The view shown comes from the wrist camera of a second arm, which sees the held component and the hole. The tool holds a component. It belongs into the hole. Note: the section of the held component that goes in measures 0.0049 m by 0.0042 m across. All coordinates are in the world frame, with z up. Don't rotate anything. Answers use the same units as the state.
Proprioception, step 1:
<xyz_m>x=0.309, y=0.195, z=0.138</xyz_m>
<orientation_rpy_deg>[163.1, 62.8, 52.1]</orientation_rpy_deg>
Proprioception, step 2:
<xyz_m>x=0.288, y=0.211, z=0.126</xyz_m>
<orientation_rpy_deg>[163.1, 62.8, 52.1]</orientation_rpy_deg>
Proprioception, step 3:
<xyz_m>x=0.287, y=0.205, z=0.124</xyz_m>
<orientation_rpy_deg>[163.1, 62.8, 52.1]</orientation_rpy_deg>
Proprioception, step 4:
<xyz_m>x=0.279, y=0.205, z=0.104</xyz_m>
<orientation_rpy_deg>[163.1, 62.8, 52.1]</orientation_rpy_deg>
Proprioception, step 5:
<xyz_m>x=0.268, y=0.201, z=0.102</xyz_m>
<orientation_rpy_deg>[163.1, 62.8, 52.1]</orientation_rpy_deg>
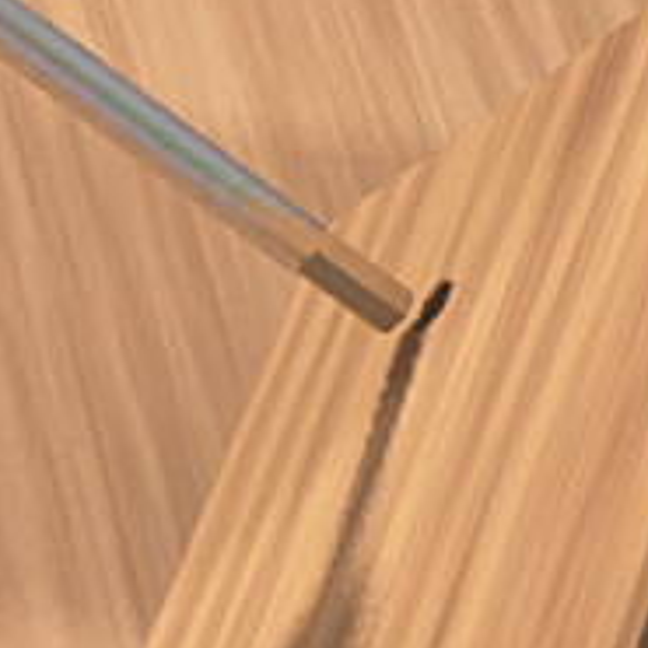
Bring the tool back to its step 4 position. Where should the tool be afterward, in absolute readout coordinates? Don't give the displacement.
x=0.279, y=0.205, z=0.104
